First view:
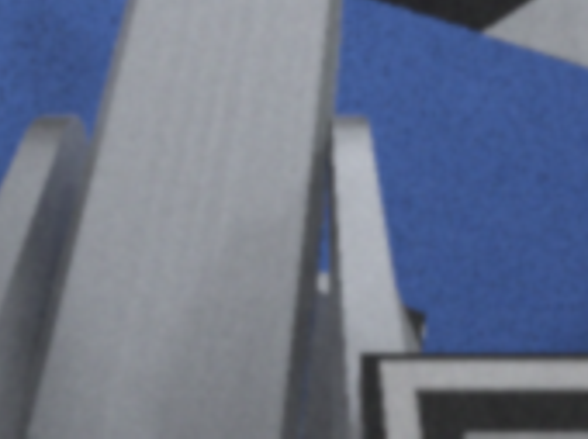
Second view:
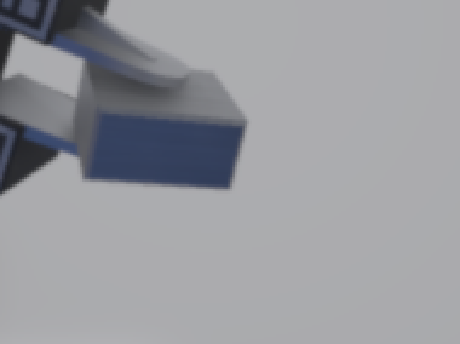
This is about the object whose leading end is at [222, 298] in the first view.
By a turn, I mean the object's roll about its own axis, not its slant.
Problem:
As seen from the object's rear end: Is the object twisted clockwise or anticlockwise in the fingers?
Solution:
clockwise

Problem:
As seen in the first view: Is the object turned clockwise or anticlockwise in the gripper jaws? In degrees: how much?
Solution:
7 degrees clockwise

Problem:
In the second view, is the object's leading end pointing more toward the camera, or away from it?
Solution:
toward

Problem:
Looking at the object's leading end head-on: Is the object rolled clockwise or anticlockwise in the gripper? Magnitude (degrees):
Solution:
7 degrees anticlockwise

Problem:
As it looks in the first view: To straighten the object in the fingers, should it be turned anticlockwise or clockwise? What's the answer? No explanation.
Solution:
anticlockwise
